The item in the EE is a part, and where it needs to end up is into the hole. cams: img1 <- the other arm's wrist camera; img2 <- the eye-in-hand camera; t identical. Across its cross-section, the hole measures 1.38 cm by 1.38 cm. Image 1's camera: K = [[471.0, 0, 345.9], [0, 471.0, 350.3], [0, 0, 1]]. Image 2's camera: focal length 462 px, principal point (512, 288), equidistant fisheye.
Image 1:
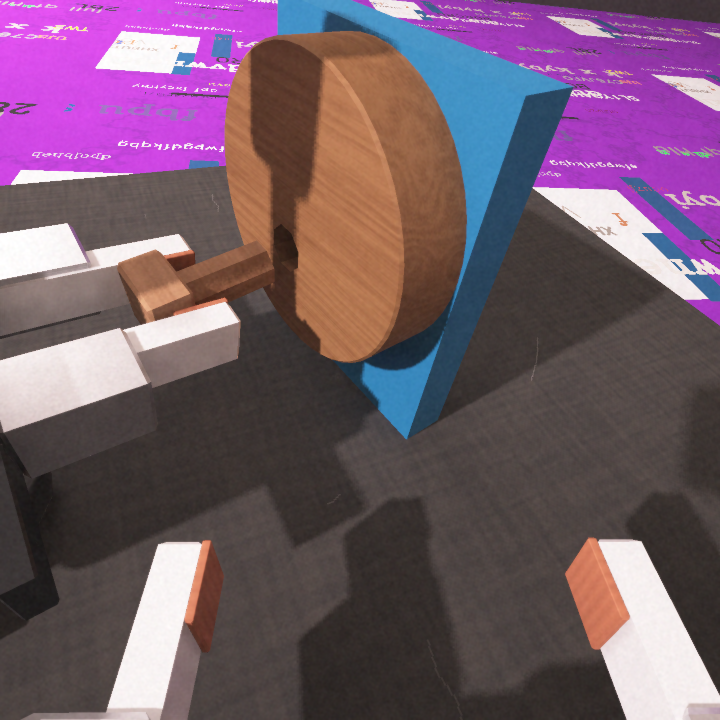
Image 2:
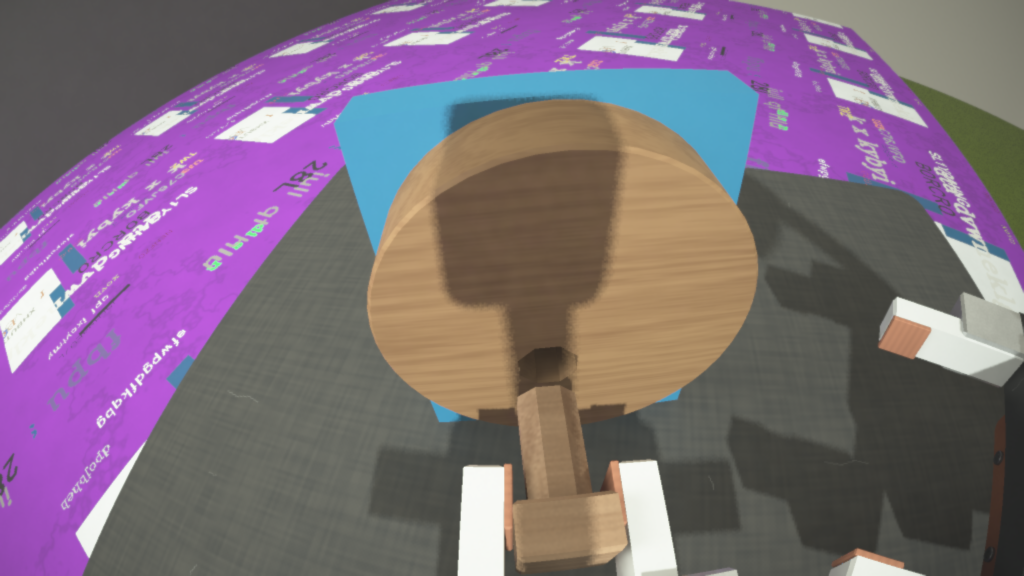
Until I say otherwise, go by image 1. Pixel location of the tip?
(262, 262)

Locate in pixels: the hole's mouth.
(285, 248)

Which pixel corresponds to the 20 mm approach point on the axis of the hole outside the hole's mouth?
(225, 267)

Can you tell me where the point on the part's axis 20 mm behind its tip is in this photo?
(202, 287)

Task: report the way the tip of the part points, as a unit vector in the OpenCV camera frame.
[0.78, -0.44, 0.44]

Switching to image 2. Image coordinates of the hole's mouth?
(548, 365)

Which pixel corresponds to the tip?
(545, 400)

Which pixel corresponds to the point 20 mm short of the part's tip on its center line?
(556, 481)

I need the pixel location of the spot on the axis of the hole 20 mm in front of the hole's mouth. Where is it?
(556, 441)

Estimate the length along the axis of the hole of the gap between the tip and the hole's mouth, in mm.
7

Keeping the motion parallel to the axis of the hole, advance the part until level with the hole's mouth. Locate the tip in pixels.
(542, 374)

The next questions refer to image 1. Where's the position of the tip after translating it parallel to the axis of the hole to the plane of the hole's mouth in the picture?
(283, 255)

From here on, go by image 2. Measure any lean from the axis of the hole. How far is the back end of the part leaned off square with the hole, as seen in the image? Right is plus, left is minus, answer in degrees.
1.8°

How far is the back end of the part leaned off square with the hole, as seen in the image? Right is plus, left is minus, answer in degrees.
1.8°

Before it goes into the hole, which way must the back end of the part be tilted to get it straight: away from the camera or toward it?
The back end must be tilted 4.1° toward the camera.

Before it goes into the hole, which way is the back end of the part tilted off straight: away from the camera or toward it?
The back end is tilted 4.1° away from the camera.

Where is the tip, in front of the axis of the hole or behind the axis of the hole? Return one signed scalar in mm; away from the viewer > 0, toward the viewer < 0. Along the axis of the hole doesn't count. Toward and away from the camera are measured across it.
3

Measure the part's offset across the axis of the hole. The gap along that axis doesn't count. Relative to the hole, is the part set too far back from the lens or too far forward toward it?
Too far back from the lens, 3 mm.

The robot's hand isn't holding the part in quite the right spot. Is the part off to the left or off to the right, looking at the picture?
It's off to the left.
